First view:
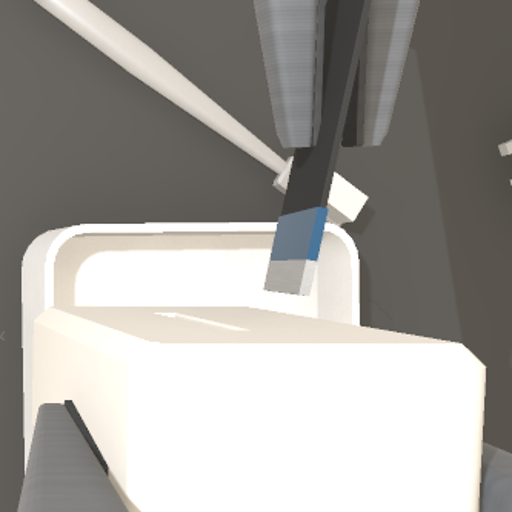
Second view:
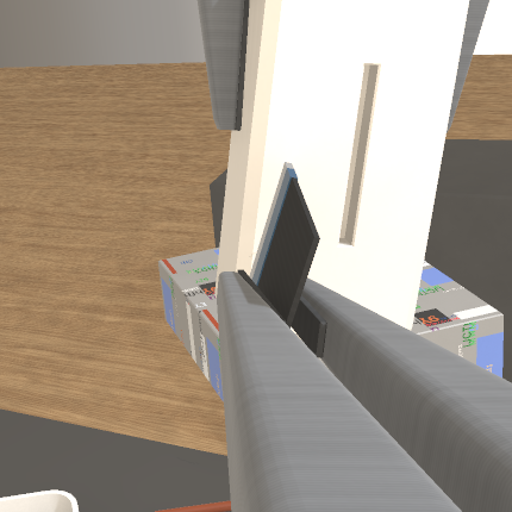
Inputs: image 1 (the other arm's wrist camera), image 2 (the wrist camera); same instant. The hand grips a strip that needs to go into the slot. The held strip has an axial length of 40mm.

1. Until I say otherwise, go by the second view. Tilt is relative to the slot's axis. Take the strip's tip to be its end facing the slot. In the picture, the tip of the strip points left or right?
right
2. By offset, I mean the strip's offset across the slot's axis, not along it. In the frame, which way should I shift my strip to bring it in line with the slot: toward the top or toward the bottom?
top
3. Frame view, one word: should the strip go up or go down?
up
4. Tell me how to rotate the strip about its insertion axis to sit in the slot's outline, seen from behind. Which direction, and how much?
Counterclockwise, 10 degrees
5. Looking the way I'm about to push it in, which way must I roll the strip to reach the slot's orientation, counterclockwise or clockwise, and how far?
Counterclockwise, 10°.
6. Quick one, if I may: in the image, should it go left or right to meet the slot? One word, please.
right
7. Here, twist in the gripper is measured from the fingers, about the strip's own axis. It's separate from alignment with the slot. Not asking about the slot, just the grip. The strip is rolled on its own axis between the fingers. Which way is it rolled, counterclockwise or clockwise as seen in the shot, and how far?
Clockwise, 10°
